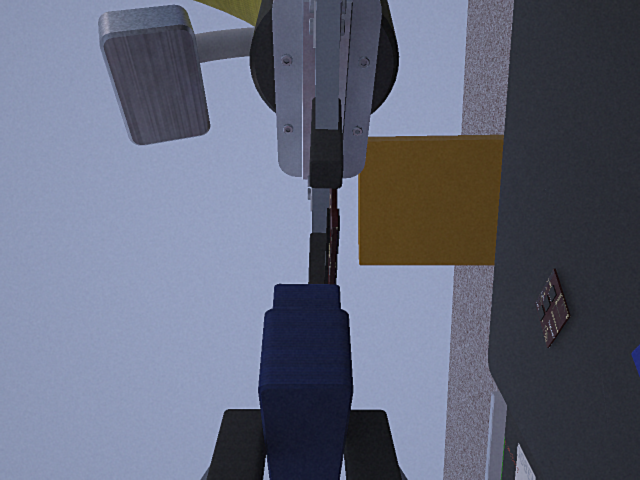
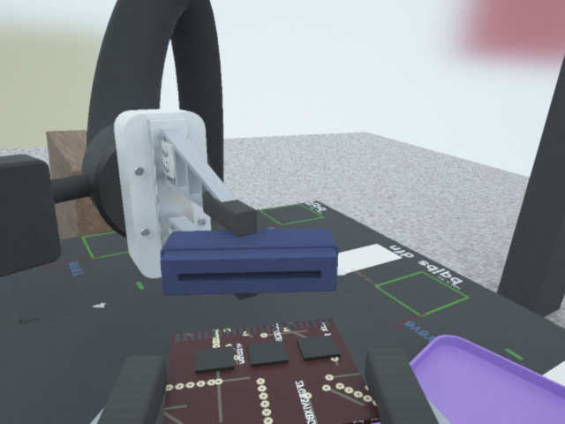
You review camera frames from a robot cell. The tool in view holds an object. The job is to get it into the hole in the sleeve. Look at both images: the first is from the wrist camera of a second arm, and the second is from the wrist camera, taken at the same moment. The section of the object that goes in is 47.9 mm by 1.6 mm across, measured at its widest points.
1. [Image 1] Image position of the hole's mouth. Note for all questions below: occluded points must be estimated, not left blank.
(306, 359)

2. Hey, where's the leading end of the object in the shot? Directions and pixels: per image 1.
(331, 296)

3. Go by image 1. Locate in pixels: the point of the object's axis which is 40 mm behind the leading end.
(330, 214)

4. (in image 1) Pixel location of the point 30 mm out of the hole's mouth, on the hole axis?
(307, 268)

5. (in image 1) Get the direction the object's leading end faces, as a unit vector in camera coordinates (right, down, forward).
[-0.01, 0.61, -0.79]

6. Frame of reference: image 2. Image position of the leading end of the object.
(254, 327)

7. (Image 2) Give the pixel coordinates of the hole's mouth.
(250, 276)

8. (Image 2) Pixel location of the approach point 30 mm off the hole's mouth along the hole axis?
(247, 324)

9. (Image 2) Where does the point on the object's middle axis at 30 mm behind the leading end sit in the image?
(268, 400)

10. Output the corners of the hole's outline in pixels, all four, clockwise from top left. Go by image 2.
(176, 273), (321, 270), (321, 278), (177, 281)

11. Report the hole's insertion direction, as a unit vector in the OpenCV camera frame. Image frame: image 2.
[-0.04, -0.30, 0.95]

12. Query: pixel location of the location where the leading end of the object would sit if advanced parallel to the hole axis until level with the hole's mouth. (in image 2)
(255, 293)

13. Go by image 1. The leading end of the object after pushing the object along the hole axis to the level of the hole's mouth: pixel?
(333, 363)

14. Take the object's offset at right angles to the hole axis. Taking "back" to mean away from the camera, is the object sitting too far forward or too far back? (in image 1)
too far back

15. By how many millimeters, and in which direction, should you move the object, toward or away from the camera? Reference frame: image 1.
1.8 mm toward the camera

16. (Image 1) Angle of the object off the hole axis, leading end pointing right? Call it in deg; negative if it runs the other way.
-1

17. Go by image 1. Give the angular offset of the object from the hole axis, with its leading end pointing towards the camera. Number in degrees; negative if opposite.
8

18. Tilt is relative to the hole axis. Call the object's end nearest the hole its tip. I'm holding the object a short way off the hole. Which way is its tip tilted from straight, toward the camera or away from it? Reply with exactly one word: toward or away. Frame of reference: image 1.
toward

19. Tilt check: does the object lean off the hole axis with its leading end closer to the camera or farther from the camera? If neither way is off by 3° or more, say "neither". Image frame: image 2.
neither

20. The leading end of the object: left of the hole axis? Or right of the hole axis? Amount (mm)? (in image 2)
Right, 2.0 mm
